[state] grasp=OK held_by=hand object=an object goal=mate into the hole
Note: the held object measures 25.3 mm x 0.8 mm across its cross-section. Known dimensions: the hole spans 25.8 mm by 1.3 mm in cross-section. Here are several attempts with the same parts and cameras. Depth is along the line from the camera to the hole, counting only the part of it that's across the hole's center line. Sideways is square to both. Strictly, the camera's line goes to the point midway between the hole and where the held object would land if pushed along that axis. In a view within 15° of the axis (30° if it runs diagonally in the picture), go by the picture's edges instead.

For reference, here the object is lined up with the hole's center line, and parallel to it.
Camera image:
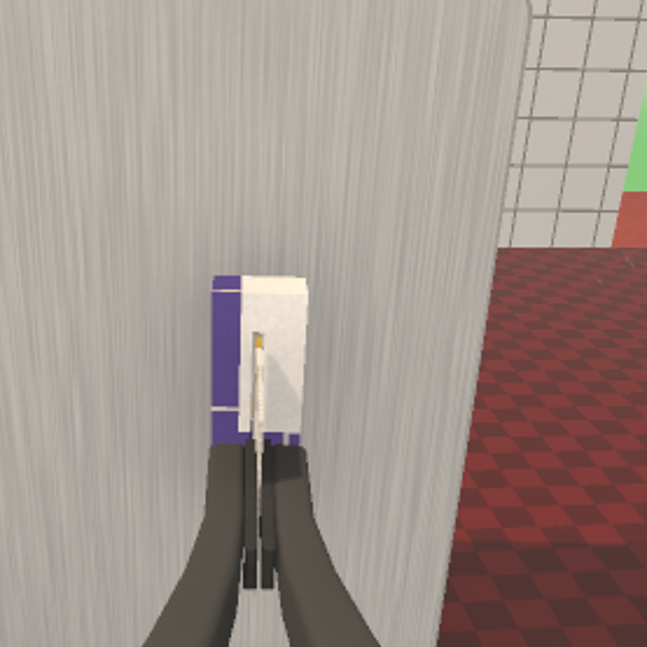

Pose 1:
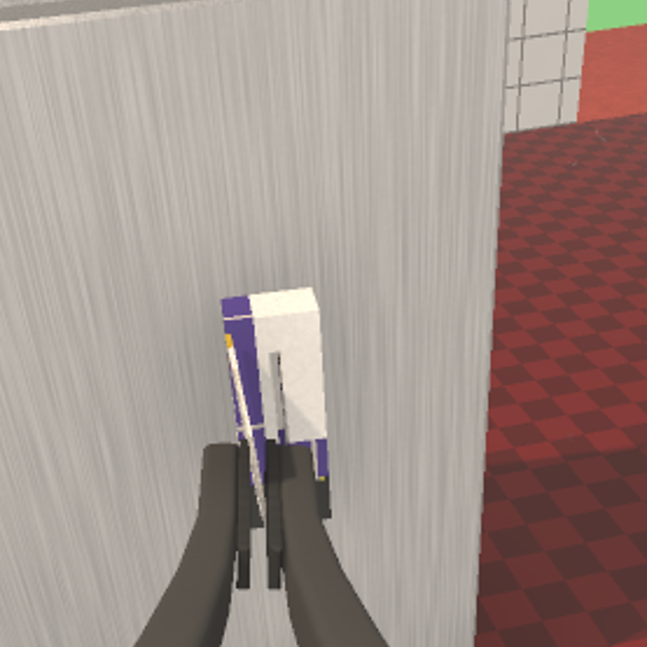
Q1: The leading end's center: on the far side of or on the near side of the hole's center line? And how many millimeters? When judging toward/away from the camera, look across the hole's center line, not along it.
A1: near side, 5.2 mm

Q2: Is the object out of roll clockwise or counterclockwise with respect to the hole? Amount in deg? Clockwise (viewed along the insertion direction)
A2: counterclockwise, 4°

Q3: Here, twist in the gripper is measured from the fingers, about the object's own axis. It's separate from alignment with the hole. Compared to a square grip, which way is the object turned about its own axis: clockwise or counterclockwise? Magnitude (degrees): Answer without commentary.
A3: counterclockwise, 11°

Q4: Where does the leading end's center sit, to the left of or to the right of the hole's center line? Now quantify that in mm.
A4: left, 5.4 mm

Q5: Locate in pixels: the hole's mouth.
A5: [281, 427]

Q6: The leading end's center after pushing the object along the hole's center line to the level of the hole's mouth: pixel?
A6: [241, 405]

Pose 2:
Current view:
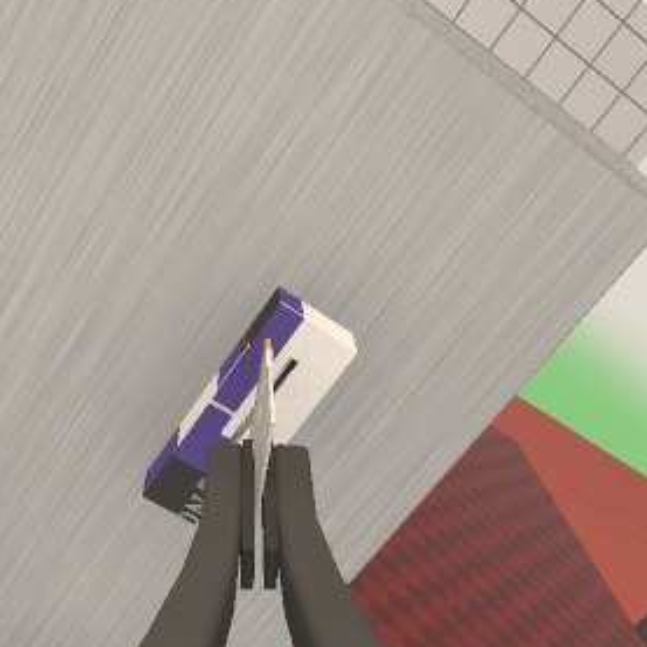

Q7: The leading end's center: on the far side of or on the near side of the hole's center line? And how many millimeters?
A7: near side, 1.8 mm

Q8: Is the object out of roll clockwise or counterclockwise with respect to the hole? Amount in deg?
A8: counterclockwise, 25°

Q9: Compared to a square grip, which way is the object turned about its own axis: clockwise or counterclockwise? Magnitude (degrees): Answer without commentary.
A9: clockwise, 7°

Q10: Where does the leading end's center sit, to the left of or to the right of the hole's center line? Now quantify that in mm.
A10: right, 1.4 mm

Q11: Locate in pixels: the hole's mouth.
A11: [245, 427]

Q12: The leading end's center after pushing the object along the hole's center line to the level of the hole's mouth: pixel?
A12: [255, 416]

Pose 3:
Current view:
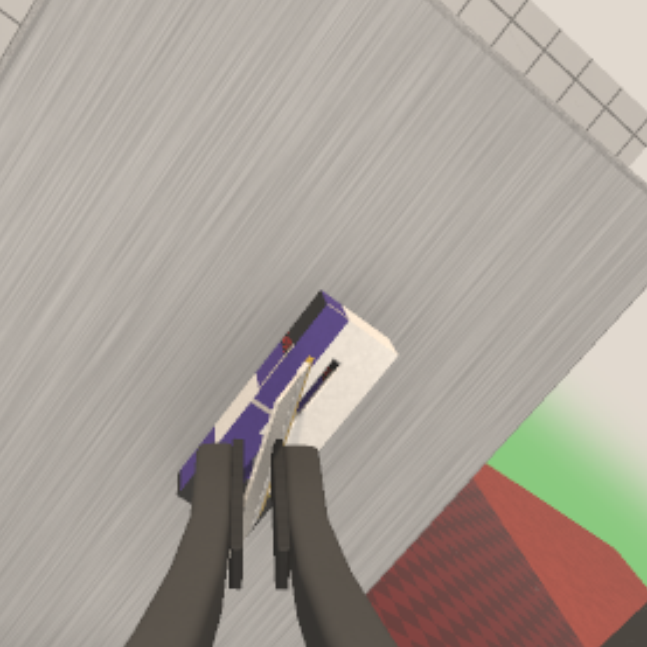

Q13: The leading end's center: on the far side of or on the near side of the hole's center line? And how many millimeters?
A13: far side, 0.1 mm

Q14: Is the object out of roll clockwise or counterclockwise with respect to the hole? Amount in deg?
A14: counterclockwise, 20°

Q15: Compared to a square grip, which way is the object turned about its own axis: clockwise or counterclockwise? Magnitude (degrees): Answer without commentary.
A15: clockwise, 16°

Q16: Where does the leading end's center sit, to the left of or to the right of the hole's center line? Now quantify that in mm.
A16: left, 0.1 mm

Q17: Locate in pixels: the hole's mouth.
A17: [284, 427]

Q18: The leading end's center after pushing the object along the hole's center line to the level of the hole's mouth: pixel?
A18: [284, 428]

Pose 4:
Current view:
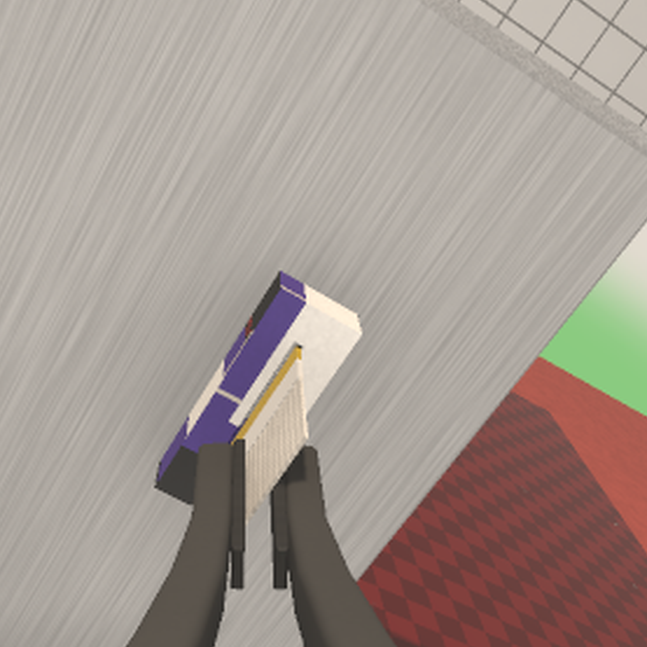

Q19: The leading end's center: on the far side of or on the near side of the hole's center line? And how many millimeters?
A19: 0.0 mm

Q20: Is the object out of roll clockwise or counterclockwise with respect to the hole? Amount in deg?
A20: 0°

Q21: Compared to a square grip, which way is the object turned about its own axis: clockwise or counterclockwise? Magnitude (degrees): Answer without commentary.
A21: clockwise, 29°

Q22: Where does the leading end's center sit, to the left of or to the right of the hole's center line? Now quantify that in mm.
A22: 0.0 mm

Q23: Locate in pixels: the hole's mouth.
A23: [253, 414]

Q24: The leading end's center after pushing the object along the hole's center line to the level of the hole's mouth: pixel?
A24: [253, 414]

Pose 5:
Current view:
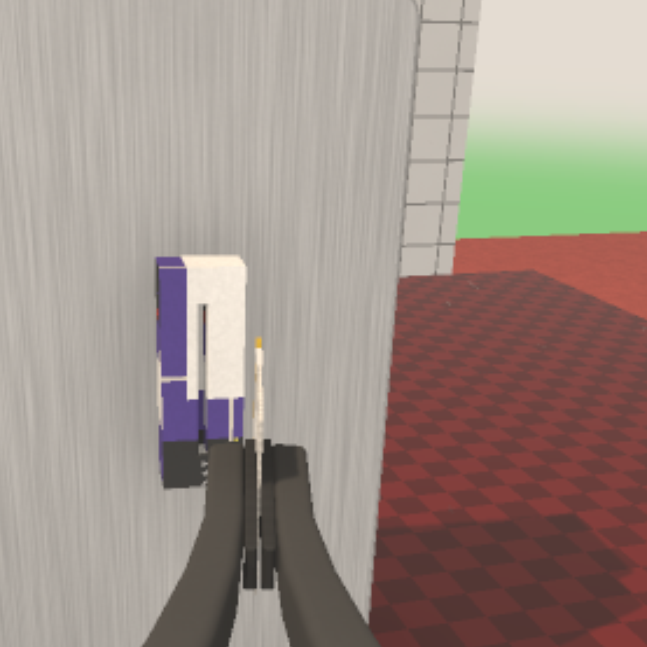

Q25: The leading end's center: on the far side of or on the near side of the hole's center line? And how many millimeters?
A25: far side, 2.3 mm

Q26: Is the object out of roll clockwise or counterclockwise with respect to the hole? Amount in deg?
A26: 0°

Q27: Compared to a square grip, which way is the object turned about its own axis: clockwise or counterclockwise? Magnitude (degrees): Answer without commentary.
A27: 0°

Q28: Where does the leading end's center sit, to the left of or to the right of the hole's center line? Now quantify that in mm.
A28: right, 5.5 mm

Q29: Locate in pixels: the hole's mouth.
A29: [203, 382]

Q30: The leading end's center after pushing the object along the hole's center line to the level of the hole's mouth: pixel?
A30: [239, 381]

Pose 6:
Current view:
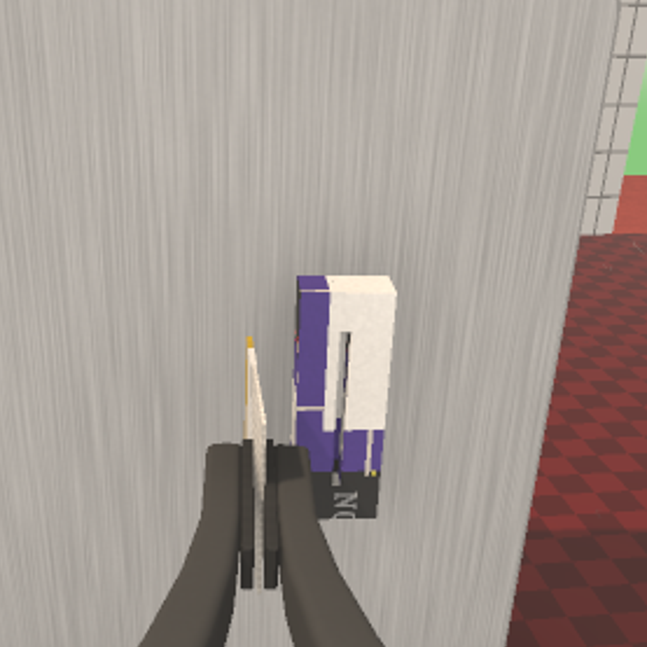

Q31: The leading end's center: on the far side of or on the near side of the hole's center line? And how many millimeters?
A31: near side, 2.5 mm

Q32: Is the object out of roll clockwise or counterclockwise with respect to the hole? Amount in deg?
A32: 0°

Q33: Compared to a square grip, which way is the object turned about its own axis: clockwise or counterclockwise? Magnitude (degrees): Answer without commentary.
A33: 0°

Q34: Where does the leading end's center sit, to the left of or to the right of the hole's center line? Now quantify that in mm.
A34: left, 13.9 mm

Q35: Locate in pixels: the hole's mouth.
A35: [341, 413]

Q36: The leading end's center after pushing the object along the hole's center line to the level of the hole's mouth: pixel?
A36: [247, 412]

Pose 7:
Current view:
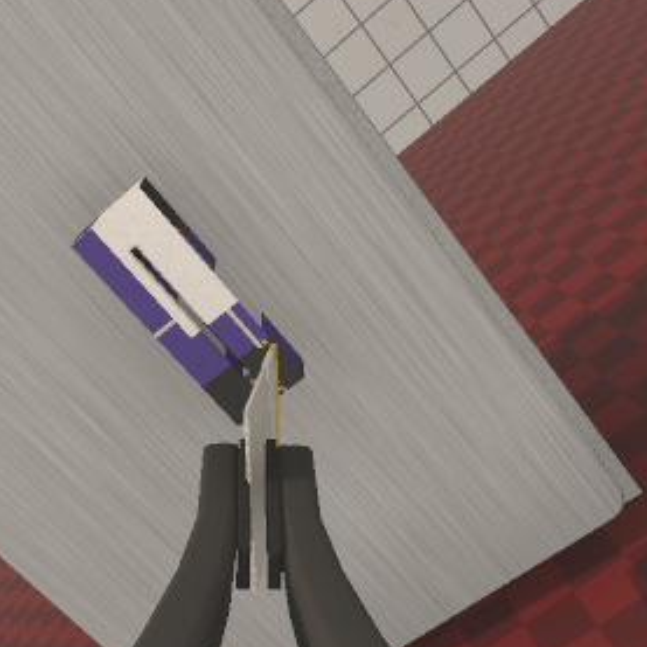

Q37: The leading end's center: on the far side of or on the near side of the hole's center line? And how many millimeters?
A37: far side, 13.1 mm

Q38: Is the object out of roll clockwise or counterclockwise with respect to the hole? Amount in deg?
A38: clockwise, 37°

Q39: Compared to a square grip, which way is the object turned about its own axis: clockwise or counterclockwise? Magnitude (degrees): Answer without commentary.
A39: counterclockwise, 4°

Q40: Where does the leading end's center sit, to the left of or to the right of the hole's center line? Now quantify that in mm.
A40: right, 14.0 mm

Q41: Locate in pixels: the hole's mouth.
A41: [191, 313]

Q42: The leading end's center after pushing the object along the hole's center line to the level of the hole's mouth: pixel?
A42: [276, 400]
